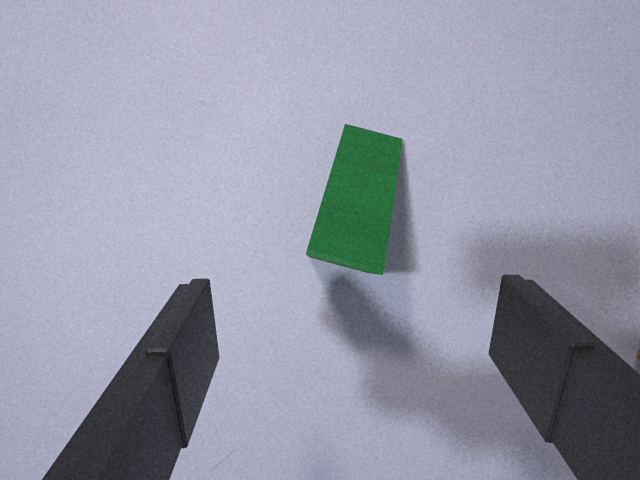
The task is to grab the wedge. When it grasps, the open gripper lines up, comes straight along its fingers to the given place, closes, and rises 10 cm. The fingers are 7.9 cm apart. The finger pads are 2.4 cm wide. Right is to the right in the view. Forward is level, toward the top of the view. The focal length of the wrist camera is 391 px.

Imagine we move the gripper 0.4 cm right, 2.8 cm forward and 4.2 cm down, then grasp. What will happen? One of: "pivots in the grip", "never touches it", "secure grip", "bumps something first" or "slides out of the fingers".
secure grip

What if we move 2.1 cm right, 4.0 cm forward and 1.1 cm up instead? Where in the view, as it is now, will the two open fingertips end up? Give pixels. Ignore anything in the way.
(285, 169) and (586, 165)

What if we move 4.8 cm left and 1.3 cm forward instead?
(46, 272) and (323, 268)

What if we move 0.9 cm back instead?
(214, 352) and (495, 348)

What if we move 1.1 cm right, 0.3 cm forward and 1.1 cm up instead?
(245, 313) and (554, 309)

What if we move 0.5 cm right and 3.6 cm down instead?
(254, 307) and (465, 304)

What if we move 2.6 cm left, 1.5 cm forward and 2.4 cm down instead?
(159, 265) and (387, 262)
